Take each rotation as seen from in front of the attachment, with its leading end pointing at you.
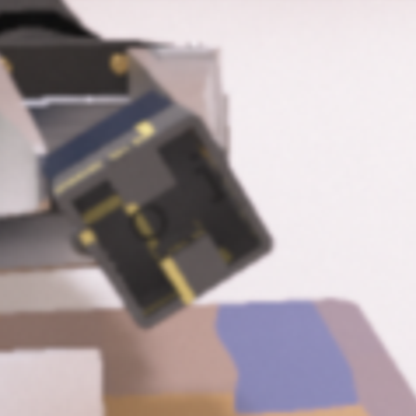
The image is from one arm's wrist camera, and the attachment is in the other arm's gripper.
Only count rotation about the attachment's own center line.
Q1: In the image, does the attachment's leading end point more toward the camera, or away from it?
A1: toward

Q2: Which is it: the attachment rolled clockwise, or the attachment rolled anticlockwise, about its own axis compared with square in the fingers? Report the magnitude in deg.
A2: 29° anticlockwise

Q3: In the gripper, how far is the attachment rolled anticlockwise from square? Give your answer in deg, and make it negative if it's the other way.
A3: 29
